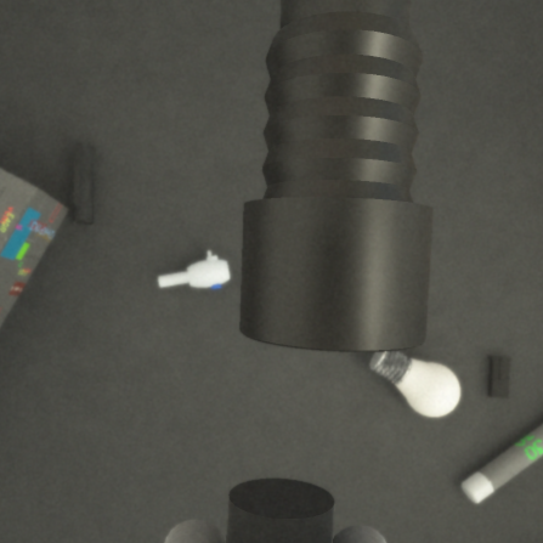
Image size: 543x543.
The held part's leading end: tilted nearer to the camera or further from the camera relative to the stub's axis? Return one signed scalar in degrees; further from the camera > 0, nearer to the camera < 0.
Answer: 7

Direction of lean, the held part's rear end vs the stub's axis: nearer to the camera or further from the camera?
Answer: Nearer

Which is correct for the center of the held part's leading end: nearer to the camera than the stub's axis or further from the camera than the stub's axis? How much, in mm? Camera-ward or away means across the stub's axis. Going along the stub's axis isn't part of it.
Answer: Further, 0.6 mm

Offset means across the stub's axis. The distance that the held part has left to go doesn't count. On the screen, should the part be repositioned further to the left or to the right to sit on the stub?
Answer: It should be repositioned further to the left.

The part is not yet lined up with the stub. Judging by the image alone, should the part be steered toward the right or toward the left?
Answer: Toward the left
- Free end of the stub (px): (281, 496)
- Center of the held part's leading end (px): (330, 334)
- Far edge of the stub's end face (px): (284, 478)
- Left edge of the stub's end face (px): (229, 492)
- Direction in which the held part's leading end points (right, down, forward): [-0.04, 1.00, 0.06]
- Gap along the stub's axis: 22.3 mm
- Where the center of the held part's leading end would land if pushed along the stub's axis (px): (323, 498)
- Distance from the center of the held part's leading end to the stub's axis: 5.7 mm
